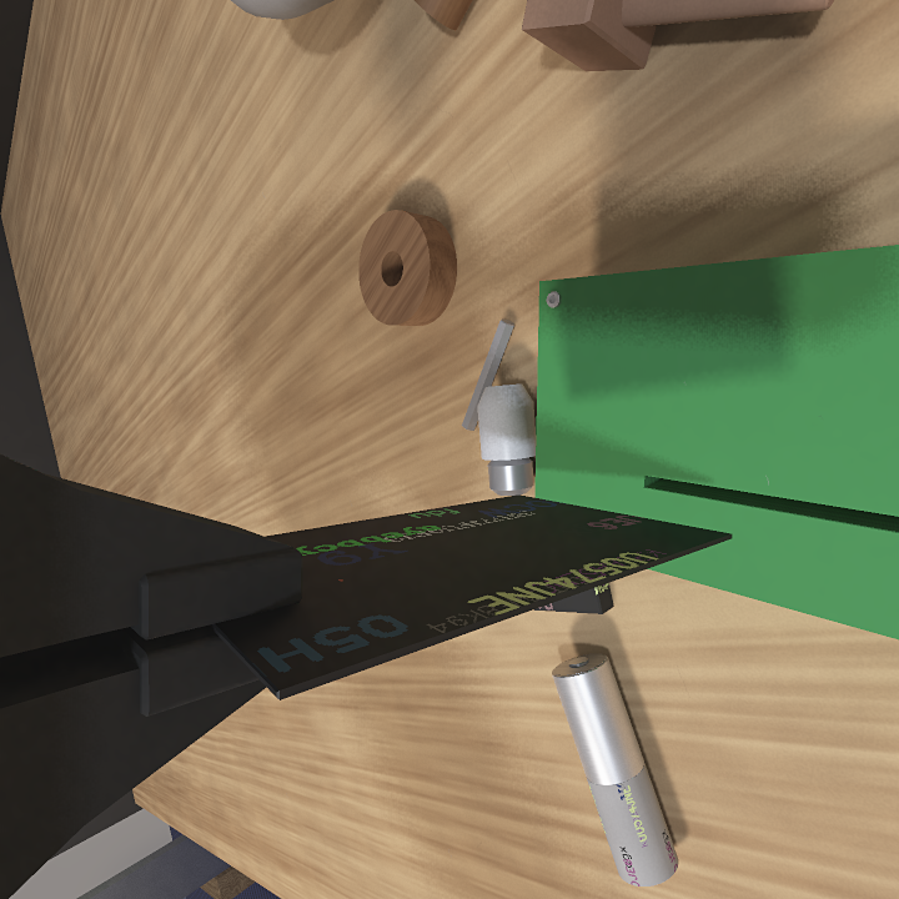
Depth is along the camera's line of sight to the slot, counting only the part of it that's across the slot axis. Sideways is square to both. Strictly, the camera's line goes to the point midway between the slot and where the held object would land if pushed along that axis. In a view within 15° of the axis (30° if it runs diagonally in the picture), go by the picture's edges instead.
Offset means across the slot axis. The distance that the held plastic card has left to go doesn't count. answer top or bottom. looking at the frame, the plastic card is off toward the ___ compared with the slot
top

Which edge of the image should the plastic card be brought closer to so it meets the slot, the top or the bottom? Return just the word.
bottom

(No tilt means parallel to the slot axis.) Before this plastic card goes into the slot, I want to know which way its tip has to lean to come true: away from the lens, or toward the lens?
Away from the lens

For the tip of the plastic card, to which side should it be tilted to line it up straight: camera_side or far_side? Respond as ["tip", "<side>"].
["tip", "far_side"]

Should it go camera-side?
Yes.

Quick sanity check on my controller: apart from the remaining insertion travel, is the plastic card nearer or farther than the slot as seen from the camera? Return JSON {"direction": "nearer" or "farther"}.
{"direction": "farther"}

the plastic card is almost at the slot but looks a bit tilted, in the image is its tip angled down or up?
its tip is angled down.

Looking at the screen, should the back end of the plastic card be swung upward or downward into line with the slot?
downward

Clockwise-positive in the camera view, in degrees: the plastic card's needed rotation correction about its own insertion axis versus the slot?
4°

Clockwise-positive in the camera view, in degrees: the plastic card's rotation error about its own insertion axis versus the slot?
-4°

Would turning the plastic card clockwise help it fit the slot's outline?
Yes.
